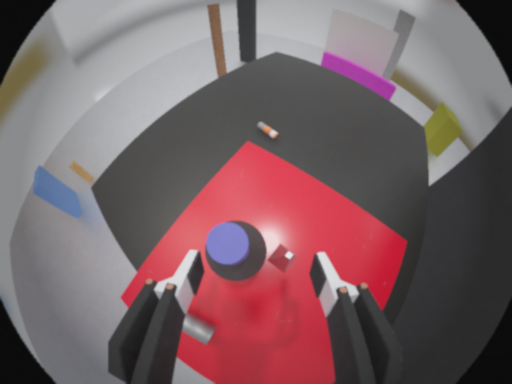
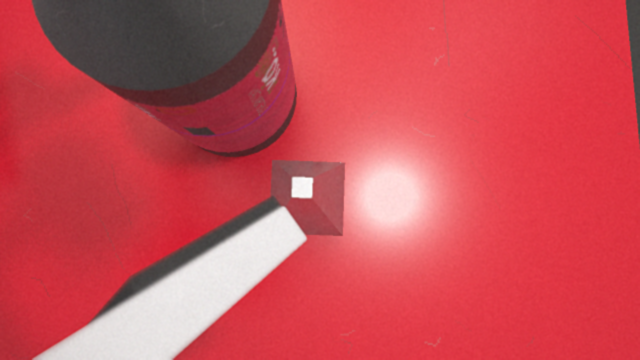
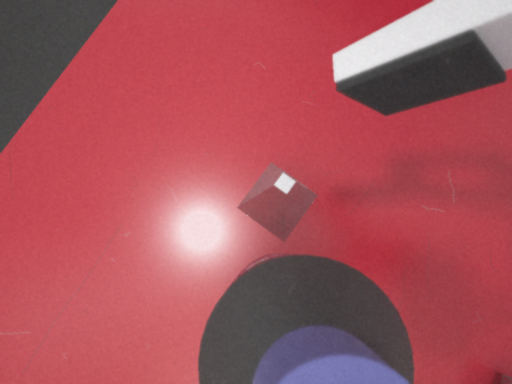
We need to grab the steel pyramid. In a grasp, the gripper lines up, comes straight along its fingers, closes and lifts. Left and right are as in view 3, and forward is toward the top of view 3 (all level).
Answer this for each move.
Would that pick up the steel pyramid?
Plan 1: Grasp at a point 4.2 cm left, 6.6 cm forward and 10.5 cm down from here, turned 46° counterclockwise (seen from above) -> No.
